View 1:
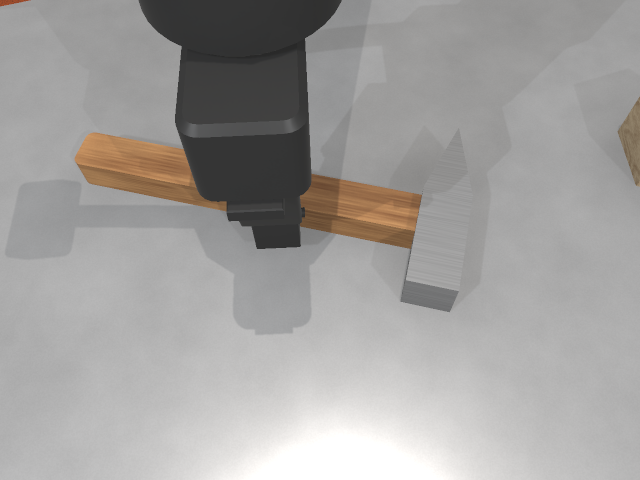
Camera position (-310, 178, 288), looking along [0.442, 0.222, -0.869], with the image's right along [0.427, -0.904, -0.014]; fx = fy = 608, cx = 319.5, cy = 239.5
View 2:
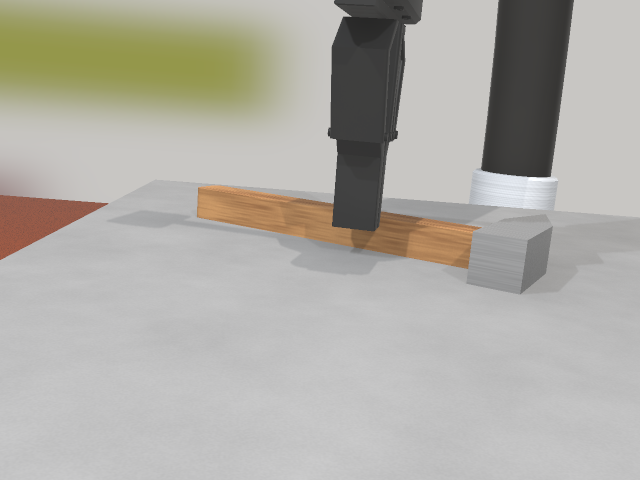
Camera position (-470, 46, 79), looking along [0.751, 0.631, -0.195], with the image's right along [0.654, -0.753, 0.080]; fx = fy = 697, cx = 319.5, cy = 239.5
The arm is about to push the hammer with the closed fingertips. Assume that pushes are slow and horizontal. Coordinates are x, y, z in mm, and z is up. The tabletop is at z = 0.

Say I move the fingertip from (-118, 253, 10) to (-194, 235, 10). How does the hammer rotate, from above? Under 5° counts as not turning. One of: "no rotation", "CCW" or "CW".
CCW
